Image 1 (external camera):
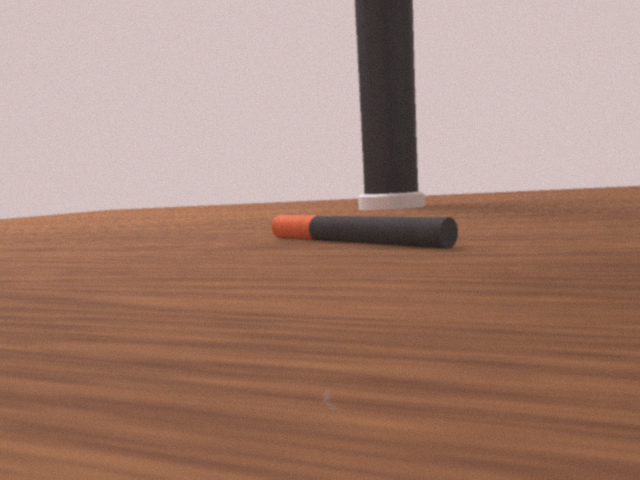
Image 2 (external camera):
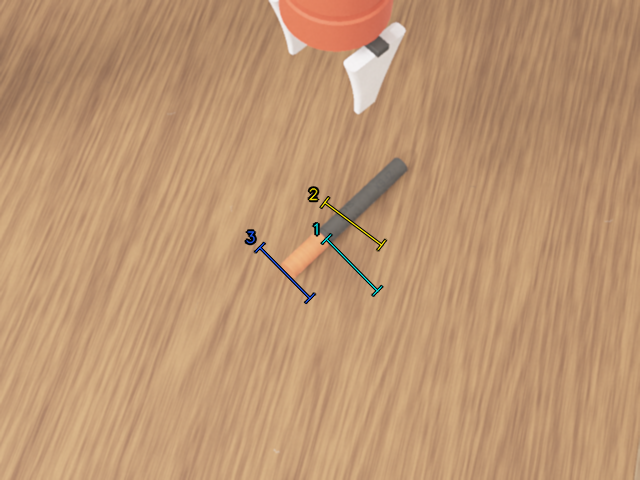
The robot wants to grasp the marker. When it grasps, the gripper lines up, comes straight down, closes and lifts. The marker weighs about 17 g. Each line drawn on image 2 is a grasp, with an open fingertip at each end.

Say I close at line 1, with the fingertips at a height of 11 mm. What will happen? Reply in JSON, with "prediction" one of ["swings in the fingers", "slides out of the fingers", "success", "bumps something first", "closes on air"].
{"prediction": "bumps something first"}
